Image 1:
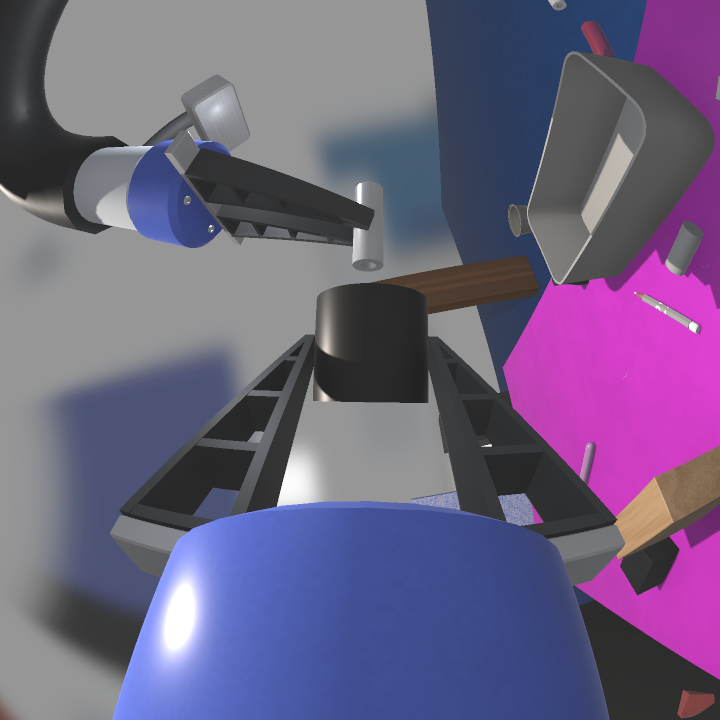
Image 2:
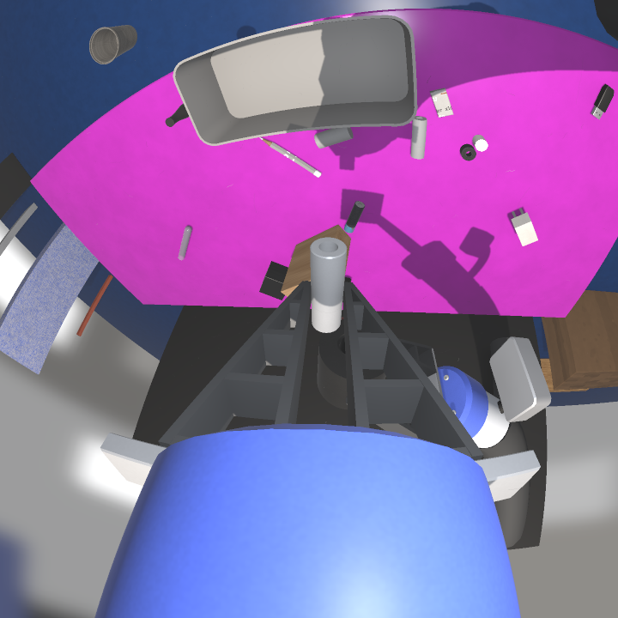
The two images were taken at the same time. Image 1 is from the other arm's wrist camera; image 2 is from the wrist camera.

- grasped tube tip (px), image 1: (367, 265)
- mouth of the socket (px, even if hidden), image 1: (376, 303)
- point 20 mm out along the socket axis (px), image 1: (376, 261)
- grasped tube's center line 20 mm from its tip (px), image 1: (368, 231)
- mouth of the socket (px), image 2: (352, 344)
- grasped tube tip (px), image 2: (326, 321)
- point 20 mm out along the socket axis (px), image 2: (356, 323)
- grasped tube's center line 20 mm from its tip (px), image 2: (327, 294)
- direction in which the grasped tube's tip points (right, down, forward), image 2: [0.01, 0.67, 0.74]
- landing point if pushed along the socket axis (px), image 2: (324, 348)
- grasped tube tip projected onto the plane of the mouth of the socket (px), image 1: (367, 313)

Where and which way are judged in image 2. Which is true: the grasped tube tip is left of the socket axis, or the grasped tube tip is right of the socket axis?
left

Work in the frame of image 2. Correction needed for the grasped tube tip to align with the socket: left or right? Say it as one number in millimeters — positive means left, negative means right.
-16.6

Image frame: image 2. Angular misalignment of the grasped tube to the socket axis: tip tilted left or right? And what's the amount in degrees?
right, 1°

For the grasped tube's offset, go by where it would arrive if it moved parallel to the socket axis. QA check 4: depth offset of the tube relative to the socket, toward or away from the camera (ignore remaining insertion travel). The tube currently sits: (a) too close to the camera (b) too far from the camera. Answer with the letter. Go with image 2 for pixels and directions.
a
